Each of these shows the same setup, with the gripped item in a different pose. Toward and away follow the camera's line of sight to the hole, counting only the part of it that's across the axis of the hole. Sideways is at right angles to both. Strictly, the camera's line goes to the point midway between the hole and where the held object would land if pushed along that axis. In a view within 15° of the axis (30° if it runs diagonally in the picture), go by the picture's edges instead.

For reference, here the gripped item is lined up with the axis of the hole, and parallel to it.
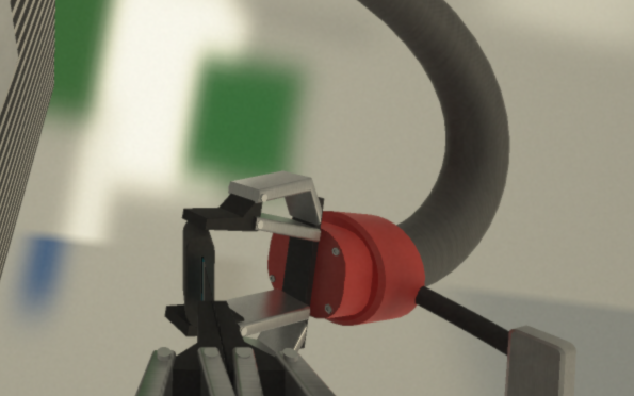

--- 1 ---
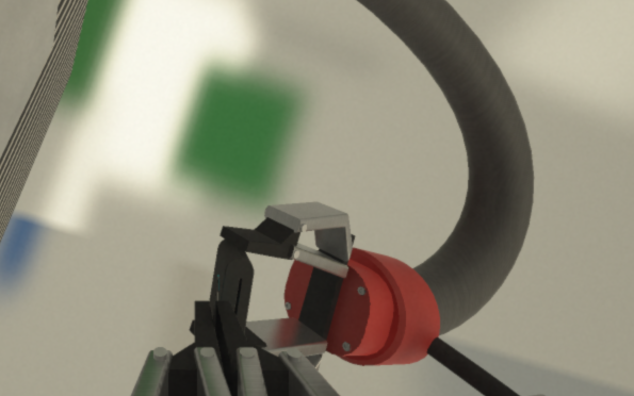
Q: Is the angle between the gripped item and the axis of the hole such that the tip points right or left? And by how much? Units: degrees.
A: 5° right
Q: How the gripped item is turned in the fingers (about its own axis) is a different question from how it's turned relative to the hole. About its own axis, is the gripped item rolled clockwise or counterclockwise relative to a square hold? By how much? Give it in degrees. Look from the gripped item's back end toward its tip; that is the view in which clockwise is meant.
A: 3° clockwise
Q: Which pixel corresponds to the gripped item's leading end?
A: (217, 299)
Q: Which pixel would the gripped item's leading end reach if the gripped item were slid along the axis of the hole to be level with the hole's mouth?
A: (217, 296)

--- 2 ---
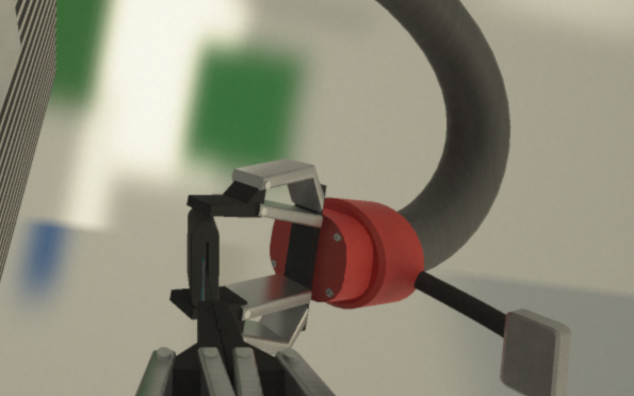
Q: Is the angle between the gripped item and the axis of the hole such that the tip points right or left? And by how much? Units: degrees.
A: 0°
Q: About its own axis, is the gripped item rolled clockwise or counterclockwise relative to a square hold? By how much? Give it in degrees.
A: 0°
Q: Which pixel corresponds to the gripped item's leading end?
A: (202, 279)
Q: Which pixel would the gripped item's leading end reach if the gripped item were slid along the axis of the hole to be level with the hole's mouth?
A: (201, 273)

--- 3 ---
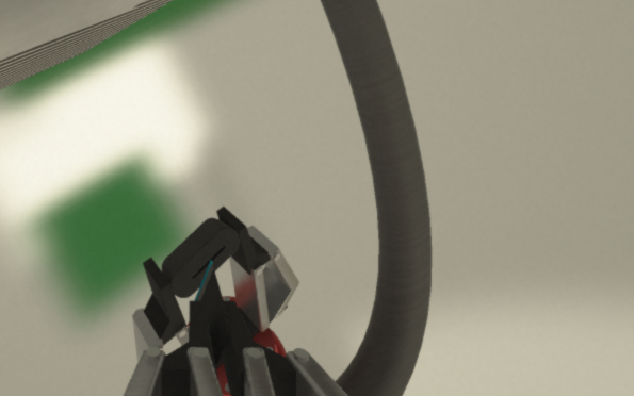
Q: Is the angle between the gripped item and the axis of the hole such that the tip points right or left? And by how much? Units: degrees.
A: 10° right
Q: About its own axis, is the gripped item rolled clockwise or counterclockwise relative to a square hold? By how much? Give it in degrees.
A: 22° clockwise
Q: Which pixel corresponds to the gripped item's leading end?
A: (202, 281)
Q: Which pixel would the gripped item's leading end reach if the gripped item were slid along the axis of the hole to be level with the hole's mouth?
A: (196, 273)

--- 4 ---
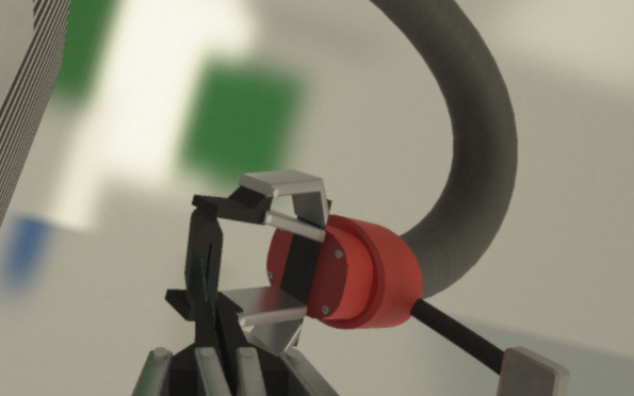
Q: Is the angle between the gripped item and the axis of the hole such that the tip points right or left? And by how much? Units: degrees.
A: 1° right
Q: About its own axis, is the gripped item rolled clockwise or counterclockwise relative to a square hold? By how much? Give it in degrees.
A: 6° counterclockwise
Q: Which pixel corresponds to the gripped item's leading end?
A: (204, 281)
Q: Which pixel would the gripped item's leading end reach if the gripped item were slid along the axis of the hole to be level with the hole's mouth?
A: (204, 280)

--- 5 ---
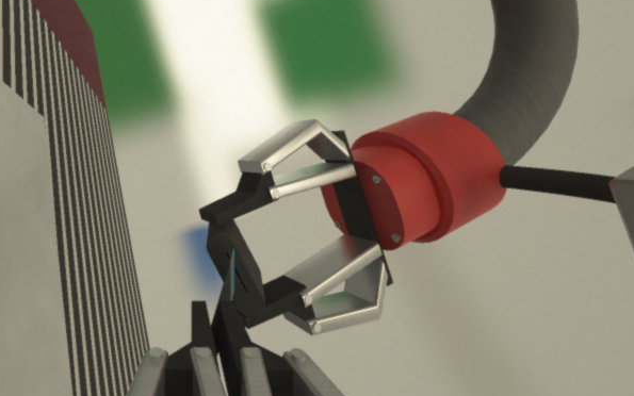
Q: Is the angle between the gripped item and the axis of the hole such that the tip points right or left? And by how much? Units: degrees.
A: 11° right
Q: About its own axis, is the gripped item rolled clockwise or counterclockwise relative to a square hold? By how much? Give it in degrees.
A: 2° counterclockwise
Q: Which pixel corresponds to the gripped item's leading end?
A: (233, 269)
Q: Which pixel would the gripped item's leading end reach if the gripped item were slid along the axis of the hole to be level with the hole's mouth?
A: (233, 266)

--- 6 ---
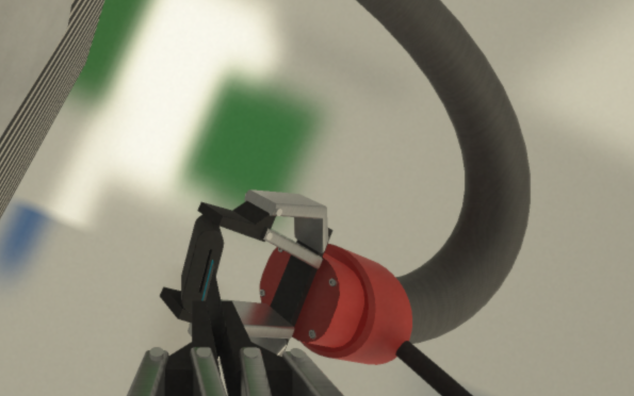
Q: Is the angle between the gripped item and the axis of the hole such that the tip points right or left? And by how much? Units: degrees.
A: 0°
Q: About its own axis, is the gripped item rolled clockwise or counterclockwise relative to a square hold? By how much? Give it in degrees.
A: 14° clockwise
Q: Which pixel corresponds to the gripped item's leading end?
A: (206, 282)
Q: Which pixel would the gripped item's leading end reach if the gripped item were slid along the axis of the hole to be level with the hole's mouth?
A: (205, 271)

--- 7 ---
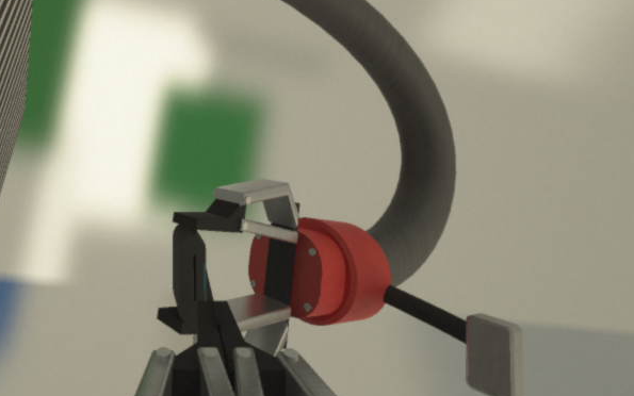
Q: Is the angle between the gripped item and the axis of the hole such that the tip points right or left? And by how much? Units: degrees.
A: 6° right
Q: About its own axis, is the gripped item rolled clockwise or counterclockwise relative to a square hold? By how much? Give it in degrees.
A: 0°
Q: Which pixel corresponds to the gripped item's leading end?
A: (204, 286)
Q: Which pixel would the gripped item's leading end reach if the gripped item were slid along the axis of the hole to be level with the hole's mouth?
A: (199, 276)
